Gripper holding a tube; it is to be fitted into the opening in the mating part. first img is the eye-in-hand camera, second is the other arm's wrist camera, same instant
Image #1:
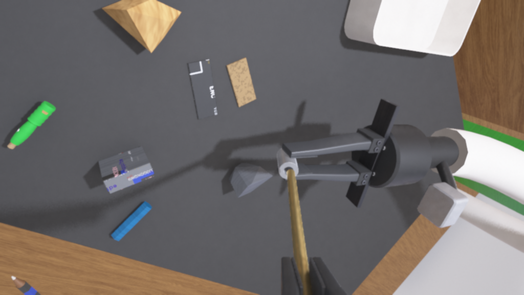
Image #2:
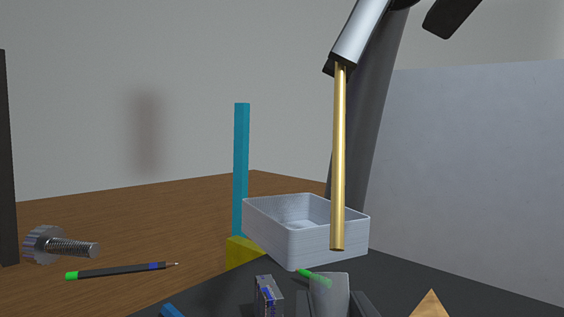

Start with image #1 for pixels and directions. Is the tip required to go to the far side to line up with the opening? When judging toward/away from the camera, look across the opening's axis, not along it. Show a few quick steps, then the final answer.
Image #1: tip at (290, 172), opening at (288, 171)
Image #2: tip at (336, 249), opening at (328, 273)
Let g be the gap along the axis, d the offset away from image #1's camera, and s the offset to the right in image #1
s ≈ 1.6 mm
In image #1 it looks 2.0 mm out along the axis: 0.52 g + 0.85 d = 2.0
In image #2 it looks 10.9 mm out along the axis: 1.0 g + 0.03 d + 0.05 s = 10.9
Solving: g = 11.0 mm, d = -4.3 mm
=> Yes
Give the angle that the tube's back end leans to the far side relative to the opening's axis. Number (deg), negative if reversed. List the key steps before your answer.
If it were straight, the tube would be seen about 32° from end-on
It's seen about 26° from end-on
Its back end leans 32 - 26 = 6° to the near side, so its tip points to the far side
=> -6
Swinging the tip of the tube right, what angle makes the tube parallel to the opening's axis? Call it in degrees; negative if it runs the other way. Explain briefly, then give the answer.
Tip at (290, 172)
50 mm back along its center line: (294, 202)
If it were straight, that would be at (297, 207)
The difference has a component of 2.3 px left
At about 1.34 px/mm, that's 2.3 / 1.34 = 1.7 mm
Its back end leans asin(1.7 / 50) = 2° that way, so its tip points right
=> -2
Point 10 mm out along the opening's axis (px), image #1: (289, 176)
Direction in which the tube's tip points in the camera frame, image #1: [0.03, -0.36, 0.93]
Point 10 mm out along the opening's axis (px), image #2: (327, 251)
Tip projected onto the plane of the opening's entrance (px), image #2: (338, 273)
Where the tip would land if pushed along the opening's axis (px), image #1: (289, 166)
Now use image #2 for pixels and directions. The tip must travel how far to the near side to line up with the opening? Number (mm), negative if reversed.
0.8
